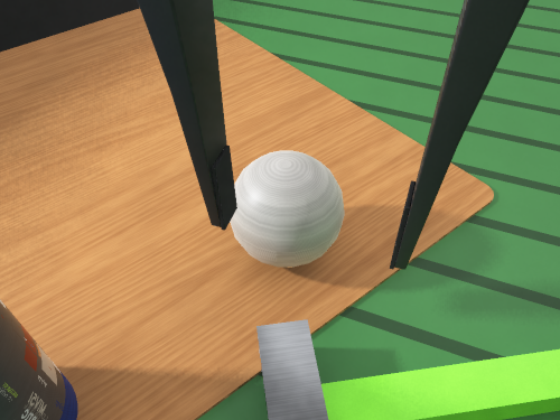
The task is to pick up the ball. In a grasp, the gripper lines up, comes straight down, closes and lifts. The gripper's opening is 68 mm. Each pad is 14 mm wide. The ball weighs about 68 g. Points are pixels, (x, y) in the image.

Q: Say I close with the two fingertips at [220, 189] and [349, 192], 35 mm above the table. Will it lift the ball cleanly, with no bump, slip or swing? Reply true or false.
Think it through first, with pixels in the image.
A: Way in: clear.
The fingers overlap it by 25 mm from their tips.
Width at the pads: 58 mm
Once gripped, the pads press on it about 10° from head-on.
Weight: about 68 g
Center of mass: [286, 210], 9 mm horizontally from the middle of where it's gripped
The pads can hold that.
Answer: true
